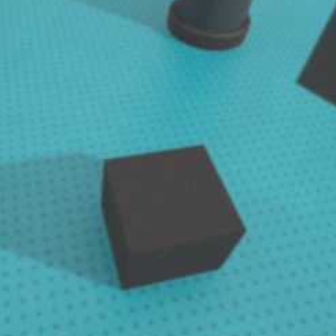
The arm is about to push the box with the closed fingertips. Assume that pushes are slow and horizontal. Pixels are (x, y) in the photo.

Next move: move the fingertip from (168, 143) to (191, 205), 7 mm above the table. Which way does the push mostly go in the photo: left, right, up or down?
down

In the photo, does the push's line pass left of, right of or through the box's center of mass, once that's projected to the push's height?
Right of it

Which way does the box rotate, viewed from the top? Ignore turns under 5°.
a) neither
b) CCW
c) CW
c
